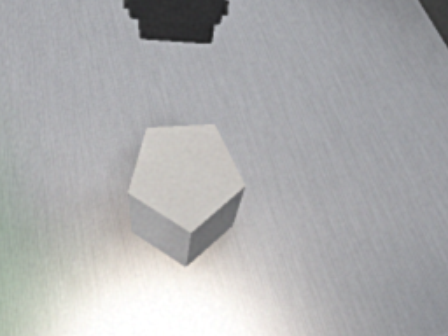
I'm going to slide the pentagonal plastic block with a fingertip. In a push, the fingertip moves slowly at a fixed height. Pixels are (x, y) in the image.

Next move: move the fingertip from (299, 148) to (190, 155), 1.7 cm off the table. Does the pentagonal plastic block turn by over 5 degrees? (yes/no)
yes
